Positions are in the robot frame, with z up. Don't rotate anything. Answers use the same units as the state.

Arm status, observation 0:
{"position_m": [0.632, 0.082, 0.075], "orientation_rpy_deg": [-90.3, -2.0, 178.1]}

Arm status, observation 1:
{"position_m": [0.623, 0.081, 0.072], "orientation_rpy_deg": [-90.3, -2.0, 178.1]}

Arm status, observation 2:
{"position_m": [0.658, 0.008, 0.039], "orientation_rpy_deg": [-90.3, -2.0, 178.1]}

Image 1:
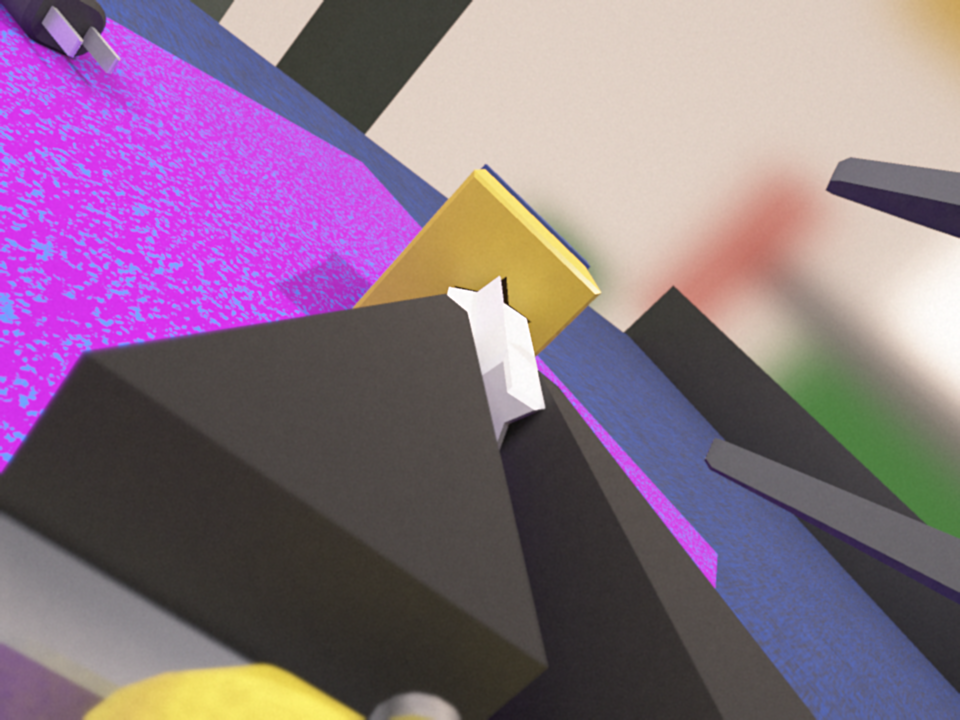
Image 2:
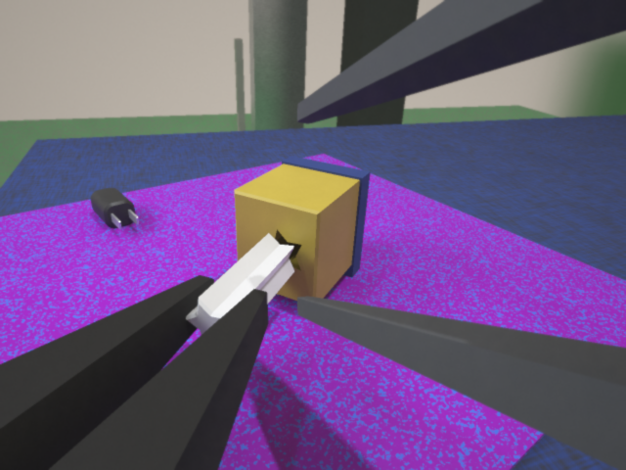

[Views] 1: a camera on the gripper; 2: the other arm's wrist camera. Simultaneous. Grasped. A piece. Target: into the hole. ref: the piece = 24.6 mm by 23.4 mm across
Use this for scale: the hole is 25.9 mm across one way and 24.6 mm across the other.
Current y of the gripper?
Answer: 0.008
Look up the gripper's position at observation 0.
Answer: [0.632, 0.082, 0.075]
